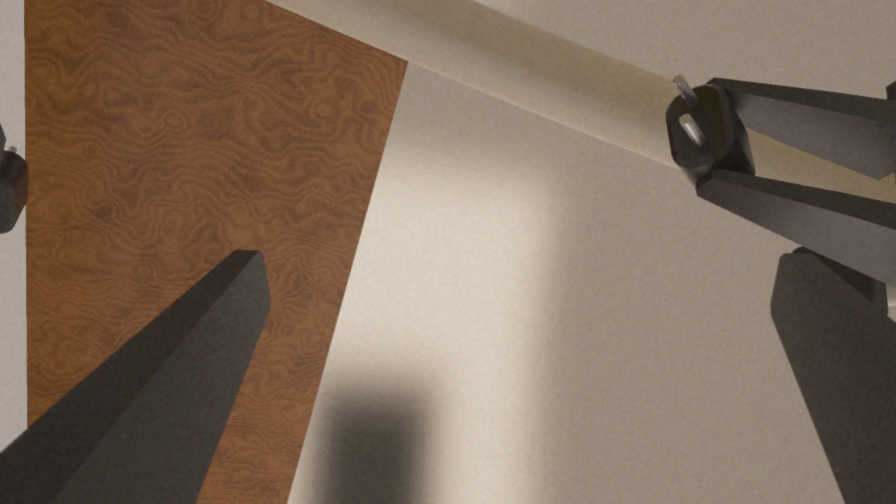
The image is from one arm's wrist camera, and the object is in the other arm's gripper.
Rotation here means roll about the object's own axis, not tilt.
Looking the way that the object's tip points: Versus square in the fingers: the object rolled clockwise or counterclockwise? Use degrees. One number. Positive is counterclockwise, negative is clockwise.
-7
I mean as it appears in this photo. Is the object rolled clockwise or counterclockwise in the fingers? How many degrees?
counterclockwise, 7°
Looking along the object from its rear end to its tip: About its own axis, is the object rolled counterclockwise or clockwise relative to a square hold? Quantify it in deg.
clockwise, 7°
